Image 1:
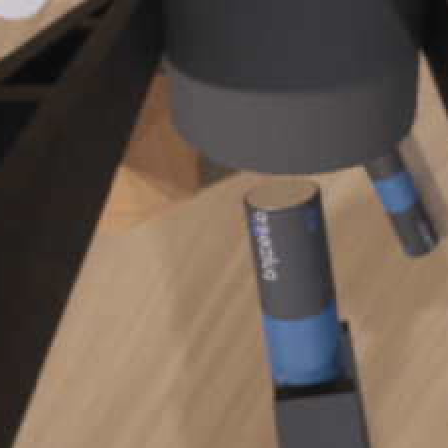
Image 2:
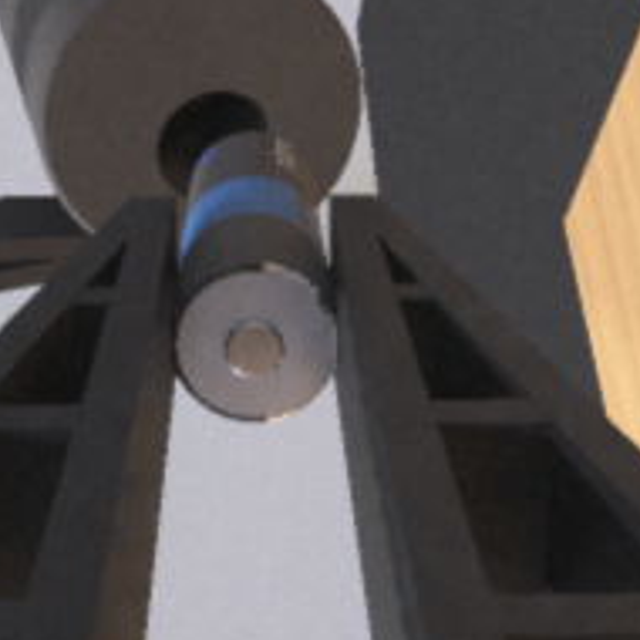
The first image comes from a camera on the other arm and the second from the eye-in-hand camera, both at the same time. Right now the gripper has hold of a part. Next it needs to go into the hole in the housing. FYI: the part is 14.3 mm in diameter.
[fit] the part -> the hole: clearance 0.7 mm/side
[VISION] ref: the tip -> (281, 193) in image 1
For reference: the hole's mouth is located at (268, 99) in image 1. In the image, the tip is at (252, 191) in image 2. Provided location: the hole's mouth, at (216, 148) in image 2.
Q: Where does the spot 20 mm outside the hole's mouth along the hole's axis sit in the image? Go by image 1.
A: (269, 193)

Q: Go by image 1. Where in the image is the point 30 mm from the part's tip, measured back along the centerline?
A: (304, 343)

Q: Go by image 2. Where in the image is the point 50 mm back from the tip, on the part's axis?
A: (254, 345)

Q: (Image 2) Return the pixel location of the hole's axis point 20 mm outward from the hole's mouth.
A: (254, 209)

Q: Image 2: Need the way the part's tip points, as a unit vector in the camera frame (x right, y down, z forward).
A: [0.01, -0.27, 0.96]

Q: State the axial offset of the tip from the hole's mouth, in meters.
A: 0.0197 m

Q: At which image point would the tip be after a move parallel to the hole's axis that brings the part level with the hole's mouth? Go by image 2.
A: (215, 132)

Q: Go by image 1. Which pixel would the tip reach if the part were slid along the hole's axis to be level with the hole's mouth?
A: (280, 99)

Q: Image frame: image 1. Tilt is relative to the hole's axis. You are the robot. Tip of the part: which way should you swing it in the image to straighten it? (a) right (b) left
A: a

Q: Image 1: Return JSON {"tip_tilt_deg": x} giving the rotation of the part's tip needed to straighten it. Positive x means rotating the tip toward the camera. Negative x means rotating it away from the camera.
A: {"tip_tilt_deg": 14}

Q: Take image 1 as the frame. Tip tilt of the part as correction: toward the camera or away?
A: As correction, the tip should be tilted 14° toward the camera.
